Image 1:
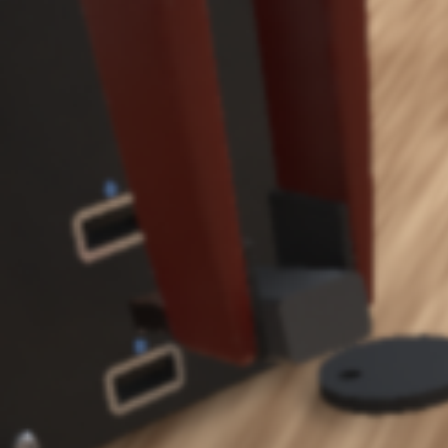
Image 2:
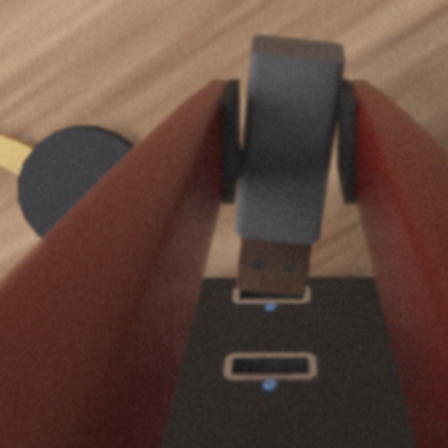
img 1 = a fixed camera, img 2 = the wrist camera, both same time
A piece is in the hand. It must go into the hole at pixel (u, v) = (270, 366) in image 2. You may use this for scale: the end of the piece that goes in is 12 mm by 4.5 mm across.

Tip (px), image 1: [164, 304]
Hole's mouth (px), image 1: [116, 224]
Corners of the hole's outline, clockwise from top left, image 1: [79, 220], [145, 195], [151, 228], [85, 254]
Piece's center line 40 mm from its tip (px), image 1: [312, 316]
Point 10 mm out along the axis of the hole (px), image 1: [157, 235]
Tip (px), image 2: [270, 285]
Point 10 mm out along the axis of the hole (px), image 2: [270, 310]
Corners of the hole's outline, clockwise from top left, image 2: [232, 357], [308, 356], [310, 374], [230, 375]
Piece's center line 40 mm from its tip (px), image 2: [295, 70]
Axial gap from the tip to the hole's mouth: 9 mm
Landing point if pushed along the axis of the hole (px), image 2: [271, 331]
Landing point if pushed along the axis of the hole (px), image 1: [129, 293]

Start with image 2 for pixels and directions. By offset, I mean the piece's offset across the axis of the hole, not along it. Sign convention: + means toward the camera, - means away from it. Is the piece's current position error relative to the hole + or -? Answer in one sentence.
The error is -.

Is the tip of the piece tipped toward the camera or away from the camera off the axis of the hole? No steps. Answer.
Away

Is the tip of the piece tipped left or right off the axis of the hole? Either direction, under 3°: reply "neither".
Left

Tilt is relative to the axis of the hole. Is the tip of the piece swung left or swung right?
It's swung left.
